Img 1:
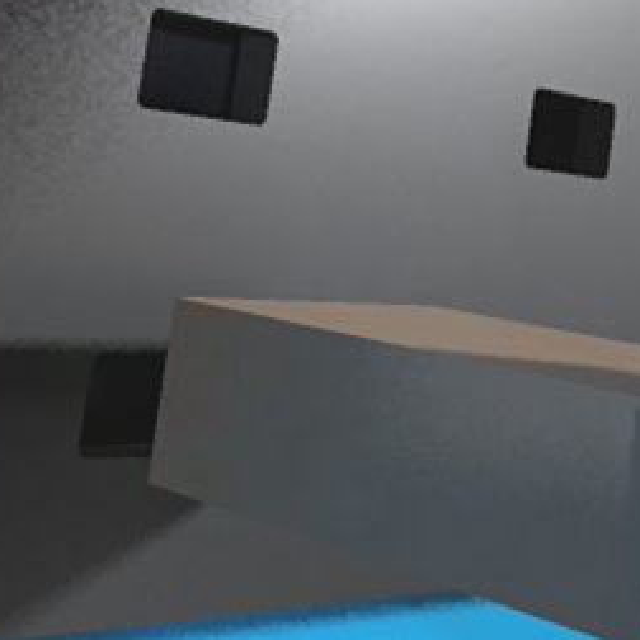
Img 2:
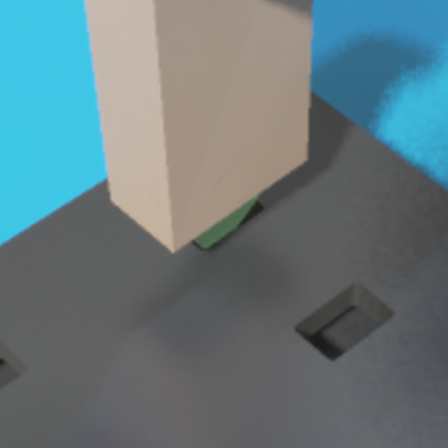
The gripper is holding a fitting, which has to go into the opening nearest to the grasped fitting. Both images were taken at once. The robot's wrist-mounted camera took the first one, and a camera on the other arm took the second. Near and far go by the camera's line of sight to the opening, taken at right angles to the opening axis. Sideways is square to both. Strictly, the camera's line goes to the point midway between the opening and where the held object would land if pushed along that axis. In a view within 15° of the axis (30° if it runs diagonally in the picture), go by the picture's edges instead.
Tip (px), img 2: (212, 229)
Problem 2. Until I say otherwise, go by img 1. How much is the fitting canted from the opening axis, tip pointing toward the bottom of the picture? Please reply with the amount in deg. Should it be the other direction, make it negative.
0
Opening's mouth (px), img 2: (217, 214)
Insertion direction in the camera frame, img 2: [0.01, 0.58, 0.82]
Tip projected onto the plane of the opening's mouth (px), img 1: (203, 362)
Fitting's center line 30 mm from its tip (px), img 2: (203, 35)
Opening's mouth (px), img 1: (156, 405)
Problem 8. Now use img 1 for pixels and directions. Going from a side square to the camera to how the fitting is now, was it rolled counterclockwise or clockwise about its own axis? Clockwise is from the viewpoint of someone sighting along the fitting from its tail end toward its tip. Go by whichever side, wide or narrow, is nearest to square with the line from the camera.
Counterclockwise
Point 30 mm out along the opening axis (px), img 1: (466, 495)
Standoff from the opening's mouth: 2.0 mm
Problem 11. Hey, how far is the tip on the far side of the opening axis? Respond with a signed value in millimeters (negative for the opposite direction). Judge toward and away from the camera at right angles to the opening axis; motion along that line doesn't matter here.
2.6
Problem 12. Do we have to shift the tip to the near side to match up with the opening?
Yes
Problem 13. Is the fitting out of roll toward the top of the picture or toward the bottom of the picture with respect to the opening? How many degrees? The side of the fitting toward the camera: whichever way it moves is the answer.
Down, 1 degree
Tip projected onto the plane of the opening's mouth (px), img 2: (212, 240)
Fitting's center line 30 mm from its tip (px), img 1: (540, 448)
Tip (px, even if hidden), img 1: (221, 366)
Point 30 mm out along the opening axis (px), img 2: (209, 23)
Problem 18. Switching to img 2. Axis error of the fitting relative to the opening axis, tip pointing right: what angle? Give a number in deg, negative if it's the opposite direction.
0
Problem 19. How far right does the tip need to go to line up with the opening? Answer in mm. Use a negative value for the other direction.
0.7
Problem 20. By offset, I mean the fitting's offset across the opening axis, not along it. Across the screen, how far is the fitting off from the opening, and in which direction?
0.7 mm to the left
